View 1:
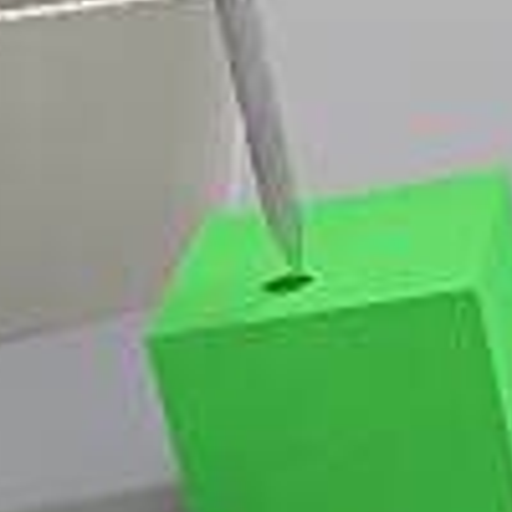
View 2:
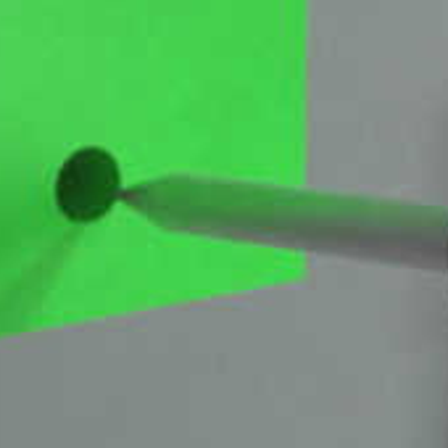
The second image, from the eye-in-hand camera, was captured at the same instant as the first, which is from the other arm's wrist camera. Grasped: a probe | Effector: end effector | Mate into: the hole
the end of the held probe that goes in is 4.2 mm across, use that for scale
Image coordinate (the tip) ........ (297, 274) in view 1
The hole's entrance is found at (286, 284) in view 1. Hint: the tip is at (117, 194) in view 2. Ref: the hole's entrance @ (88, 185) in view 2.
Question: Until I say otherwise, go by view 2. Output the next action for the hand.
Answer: Tilt the probe's tail end 2 degrees up in the image, pivoting on its tip. Move the probe 1.7 mm closer to the camera. Then slide it straight in.
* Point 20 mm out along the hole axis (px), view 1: (243, 107)
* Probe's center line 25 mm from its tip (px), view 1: (247, 53)
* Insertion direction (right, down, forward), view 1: [0.28, 0.91, 0.31]
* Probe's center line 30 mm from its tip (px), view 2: (433, 236)
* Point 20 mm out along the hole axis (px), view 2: (283, 197)
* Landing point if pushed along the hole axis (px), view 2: (107, 193)
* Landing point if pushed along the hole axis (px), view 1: (300, 284)
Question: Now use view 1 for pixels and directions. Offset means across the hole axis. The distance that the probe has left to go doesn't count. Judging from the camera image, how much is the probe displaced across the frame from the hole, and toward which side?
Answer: 1.4 mm toward the right
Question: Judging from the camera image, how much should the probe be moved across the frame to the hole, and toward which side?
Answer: 1.4 mm toward the left
